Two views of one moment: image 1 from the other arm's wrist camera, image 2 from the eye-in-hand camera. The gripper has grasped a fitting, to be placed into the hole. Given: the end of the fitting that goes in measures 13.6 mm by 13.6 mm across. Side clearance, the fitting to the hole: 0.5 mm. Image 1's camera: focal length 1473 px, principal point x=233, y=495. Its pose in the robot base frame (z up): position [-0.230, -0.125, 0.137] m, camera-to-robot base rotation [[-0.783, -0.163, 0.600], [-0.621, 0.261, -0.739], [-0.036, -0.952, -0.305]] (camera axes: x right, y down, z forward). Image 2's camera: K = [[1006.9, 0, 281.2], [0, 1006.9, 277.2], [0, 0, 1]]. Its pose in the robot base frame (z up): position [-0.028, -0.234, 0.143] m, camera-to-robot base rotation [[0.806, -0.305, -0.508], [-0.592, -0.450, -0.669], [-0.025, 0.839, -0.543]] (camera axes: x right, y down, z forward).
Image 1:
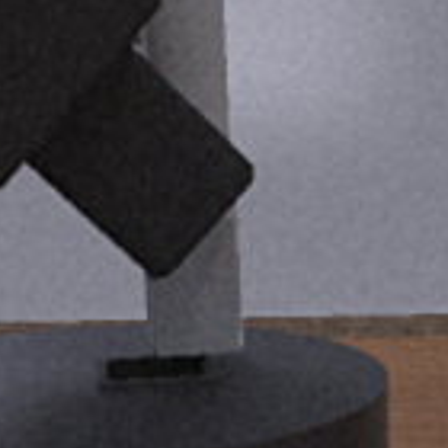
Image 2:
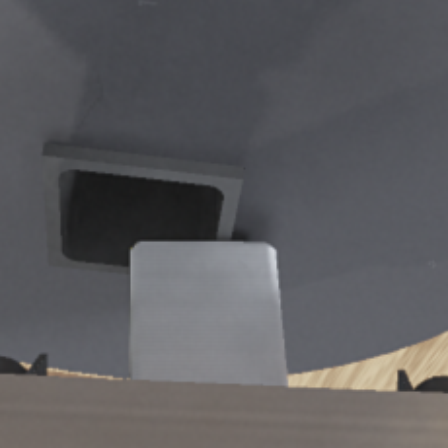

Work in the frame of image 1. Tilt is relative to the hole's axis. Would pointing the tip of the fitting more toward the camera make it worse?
Yes

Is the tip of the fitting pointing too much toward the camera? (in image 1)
Yes

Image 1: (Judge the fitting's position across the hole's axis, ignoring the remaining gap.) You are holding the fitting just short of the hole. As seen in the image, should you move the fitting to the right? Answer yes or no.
No

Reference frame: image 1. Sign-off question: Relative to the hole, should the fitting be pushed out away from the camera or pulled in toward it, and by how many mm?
In toward the camera, 6.6 mm

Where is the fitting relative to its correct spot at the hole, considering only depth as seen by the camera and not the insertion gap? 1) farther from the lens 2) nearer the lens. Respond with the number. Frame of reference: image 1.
1

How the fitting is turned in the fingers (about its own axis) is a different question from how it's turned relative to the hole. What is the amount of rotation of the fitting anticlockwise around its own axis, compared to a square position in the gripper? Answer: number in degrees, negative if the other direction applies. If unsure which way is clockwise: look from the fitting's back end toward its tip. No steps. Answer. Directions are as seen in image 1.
-6

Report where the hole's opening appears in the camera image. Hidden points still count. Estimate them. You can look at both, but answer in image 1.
x=155, y=367

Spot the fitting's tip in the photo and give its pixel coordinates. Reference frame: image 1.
x=195, y=350

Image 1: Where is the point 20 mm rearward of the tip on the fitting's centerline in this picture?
x=188, y=218

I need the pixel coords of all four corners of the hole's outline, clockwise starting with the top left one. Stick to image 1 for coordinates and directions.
x=105, y=359, x=199, y=354, x=207, y=375, x=107, y=381

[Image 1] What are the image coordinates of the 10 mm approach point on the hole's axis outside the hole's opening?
x=151, y=301

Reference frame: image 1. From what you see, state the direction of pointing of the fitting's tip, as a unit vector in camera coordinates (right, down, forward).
[0.04, 0.98, 0.20]

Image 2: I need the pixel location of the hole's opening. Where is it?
x=139, y=225

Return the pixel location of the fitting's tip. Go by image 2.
x=199, y=278

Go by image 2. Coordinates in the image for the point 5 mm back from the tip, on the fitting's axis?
x=201, y=322

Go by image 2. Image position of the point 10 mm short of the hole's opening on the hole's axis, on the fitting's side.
x=127, y=317

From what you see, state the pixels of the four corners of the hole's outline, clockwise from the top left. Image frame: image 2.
x=58, y=167, x=225, y=187, x=209, y=275, x=61, y=259

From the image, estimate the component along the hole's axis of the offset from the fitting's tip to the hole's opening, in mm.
0.9

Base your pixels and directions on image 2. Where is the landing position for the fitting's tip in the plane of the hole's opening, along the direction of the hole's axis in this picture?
x=199, y=270

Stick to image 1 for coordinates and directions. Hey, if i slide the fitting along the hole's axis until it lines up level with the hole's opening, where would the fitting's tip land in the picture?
x=195, y=355
